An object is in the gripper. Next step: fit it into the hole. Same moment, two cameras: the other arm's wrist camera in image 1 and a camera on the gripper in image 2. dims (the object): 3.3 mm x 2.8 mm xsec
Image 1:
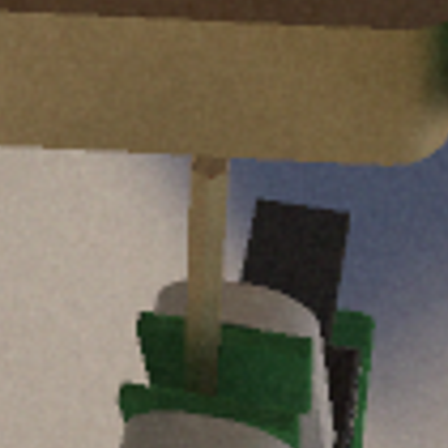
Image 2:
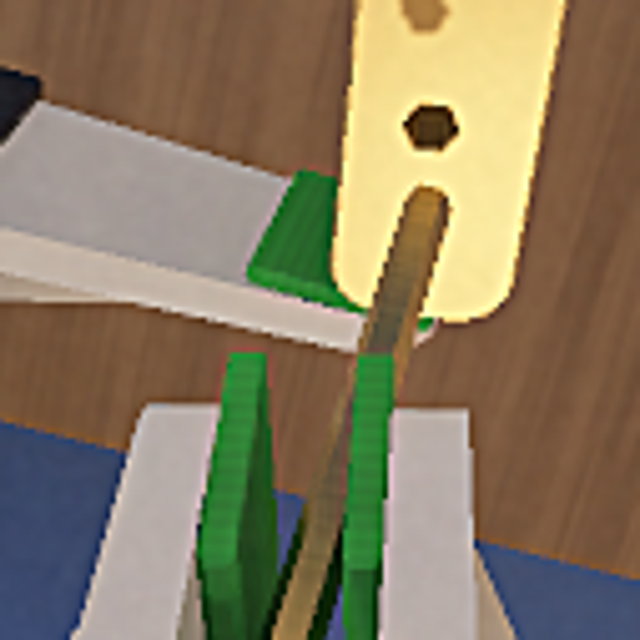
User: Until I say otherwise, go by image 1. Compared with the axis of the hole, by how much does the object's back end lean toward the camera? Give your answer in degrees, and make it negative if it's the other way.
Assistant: 8

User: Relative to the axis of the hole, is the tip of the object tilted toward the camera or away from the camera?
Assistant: away

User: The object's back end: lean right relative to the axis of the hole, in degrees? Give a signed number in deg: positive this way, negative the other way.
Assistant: -5

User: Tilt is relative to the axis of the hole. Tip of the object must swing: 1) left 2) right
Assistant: 1
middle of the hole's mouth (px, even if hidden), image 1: (182, 74)
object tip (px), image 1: (209, 160)
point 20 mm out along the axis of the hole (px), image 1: (200, 208)
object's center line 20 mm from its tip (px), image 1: (204, 305)
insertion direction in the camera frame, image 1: [0.00, -0.60, -0.80]
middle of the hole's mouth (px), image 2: (431, 128)
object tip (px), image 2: (429, 202)
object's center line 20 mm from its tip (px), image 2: (368, 396)
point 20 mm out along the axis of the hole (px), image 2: (426, 288)
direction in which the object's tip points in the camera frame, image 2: [0.17, -0.70, 0.70]
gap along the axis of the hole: 11.8 mm
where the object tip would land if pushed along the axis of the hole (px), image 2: (432, 113)
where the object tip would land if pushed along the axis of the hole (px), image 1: (200, 76)

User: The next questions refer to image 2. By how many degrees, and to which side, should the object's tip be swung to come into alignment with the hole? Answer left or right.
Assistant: 9 degrees, left

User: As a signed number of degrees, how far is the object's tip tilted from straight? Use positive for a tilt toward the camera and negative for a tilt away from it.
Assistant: +3°

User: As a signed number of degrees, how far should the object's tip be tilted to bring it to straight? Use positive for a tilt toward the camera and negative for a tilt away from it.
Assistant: -3°
